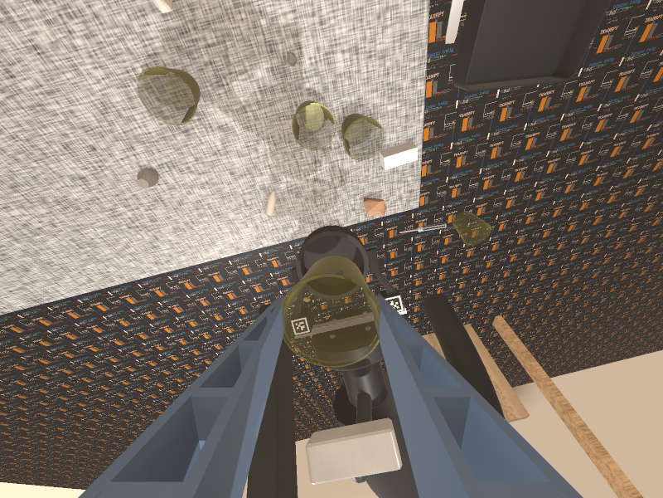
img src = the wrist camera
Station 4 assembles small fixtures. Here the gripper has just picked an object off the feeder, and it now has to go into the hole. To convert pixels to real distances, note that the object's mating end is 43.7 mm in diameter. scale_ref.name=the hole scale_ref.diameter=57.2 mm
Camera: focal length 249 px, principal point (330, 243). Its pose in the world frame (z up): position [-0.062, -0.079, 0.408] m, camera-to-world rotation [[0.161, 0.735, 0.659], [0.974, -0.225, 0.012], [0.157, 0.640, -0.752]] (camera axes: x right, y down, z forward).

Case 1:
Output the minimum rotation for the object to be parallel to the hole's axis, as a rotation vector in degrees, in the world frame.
[-2, 0, -1]
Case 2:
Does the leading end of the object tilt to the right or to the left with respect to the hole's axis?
Right
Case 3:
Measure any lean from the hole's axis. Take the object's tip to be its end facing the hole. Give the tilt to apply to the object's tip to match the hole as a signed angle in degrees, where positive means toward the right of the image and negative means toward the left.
-2°
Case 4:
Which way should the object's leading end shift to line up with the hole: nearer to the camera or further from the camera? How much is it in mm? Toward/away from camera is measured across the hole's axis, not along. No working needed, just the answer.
1.6 mm nearer
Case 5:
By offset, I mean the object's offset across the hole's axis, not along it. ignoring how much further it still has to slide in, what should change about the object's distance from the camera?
make it closer
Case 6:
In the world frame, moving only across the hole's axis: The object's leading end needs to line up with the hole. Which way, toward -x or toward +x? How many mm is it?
1.8 mm -x
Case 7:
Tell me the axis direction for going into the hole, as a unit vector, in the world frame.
[0.44, 0.09, -0.89]
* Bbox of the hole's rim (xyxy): [300, 235, 364, 295]
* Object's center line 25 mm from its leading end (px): (333, 297)
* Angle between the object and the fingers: 3°
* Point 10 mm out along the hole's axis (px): (332, 270)
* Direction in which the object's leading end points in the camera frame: [0.06, -0.27, 0.96]
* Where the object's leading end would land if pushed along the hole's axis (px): (334, 268)
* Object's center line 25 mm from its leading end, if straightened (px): (334, 297)
